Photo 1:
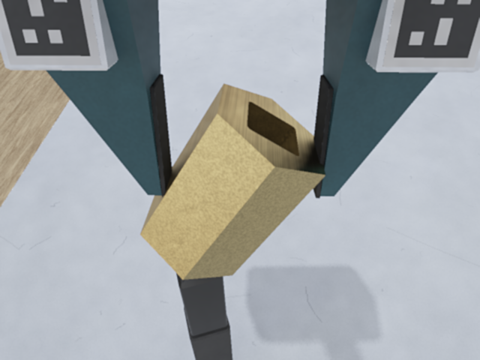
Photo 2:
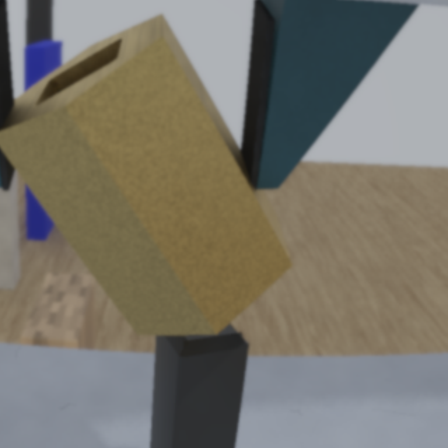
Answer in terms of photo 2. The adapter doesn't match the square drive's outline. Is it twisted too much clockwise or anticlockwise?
clockwise

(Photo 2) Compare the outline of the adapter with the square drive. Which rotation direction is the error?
Clockwise

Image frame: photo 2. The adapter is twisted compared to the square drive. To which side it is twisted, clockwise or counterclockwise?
Clockwise

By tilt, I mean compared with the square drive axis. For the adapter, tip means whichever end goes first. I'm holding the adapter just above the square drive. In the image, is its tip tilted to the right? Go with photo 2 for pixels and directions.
Yes

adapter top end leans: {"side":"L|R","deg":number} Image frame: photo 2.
{"side":"L","deg":31}

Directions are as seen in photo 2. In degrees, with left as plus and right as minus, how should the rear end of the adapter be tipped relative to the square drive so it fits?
-31°

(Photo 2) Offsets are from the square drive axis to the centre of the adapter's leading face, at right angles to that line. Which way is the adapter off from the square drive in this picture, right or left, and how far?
Right, 0.7 mm

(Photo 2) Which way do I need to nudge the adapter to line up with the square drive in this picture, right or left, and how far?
Left, 0.7 mm

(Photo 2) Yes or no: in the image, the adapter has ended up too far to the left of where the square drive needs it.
No

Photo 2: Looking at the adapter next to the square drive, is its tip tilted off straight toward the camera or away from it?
Its tip is tilted off away from the camera.

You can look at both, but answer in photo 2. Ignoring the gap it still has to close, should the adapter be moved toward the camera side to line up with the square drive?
No

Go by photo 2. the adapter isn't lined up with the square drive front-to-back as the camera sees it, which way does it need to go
back, away from the camera

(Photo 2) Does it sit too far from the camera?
No.
